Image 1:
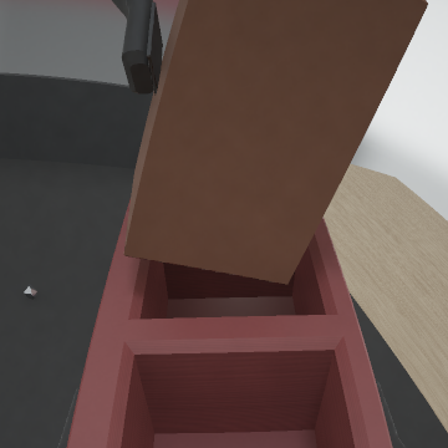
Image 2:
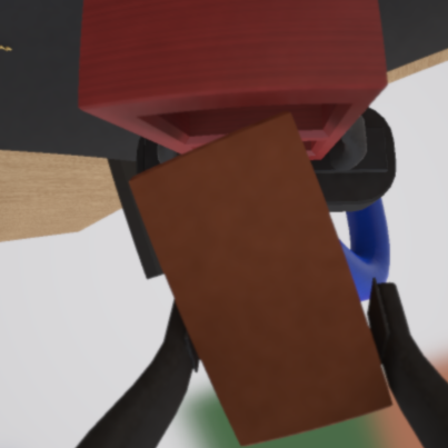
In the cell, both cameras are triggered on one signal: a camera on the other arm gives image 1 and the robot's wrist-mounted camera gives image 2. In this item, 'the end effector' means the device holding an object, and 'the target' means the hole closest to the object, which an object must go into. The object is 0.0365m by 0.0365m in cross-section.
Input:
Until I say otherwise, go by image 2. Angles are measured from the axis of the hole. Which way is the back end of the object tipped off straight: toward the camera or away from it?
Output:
The back end is tipped toward the camera.
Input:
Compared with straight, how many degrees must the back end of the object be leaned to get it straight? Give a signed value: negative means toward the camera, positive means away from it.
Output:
+2°
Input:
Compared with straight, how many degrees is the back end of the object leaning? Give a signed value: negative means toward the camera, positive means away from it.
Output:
-2°
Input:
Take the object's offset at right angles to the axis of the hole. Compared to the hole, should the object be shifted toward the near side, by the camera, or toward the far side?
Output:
Toward the far side, 3.0 mm.
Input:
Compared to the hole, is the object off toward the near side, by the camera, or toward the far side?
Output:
Toward the near side, 3.0 mm.
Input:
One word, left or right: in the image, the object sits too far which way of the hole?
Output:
left
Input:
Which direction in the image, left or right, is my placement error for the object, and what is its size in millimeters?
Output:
Left, 6.9 mm
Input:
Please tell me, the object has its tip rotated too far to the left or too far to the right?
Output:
Too far to the left.
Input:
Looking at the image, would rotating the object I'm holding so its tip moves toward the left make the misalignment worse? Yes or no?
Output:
Yes
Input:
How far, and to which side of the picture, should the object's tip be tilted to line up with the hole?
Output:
19° to the right
